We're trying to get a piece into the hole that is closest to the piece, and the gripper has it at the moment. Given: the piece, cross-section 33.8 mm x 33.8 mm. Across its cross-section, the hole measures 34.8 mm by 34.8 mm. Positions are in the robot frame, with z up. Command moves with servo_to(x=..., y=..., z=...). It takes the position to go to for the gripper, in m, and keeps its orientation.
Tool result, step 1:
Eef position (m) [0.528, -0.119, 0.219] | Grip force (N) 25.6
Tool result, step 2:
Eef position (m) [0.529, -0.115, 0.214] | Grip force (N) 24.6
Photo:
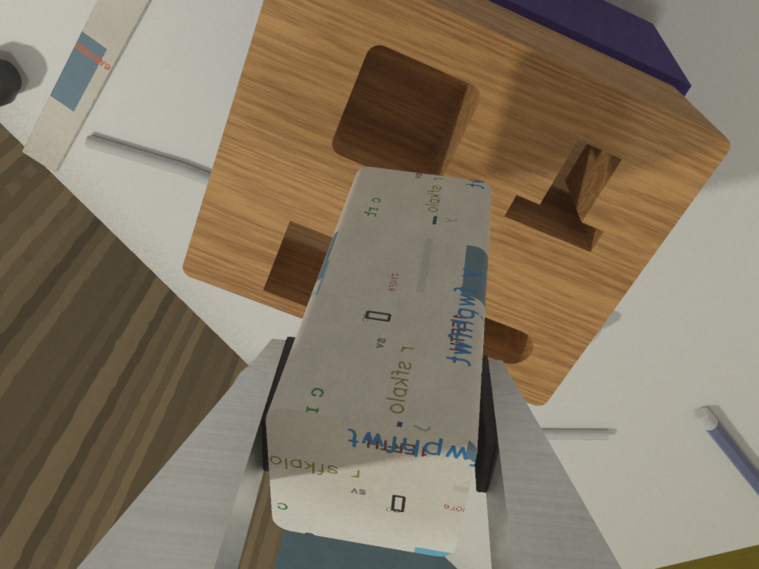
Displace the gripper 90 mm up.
servo_to(x=0.529, y=-0.115, z=0.304)
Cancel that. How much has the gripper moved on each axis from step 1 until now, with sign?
[0.001, 0.004, -0.005]
